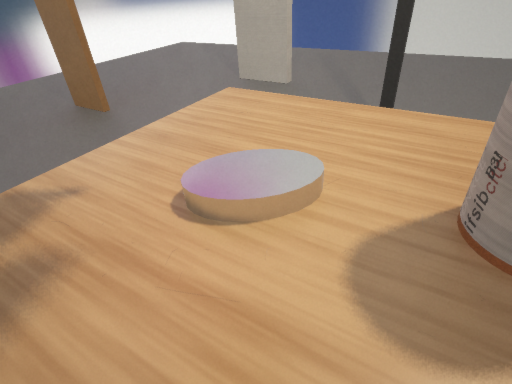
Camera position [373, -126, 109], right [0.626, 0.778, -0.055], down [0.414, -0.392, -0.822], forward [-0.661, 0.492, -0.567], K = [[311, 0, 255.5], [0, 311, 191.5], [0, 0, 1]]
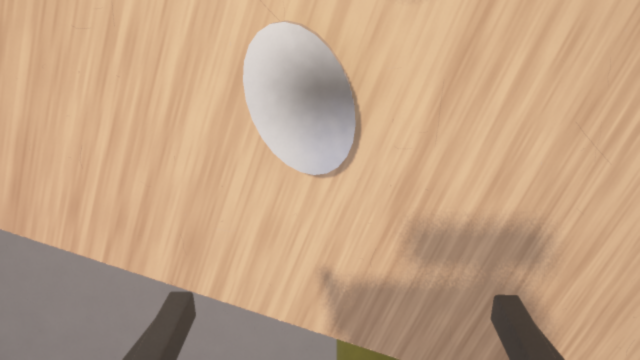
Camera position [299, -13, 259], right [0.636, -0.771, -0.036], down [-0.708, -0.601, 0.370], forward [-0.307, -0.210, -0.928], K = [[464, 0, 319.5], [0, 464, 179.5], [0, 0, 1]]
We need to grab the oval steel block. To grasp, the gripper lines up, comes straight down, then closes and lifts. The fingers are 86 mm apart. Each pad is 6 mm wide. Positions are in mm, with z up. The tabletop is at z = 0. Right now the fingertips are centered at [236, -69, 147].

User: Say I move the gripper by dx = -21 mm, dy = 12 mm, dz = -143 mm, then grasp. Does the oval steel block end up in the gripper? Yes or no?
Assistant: No
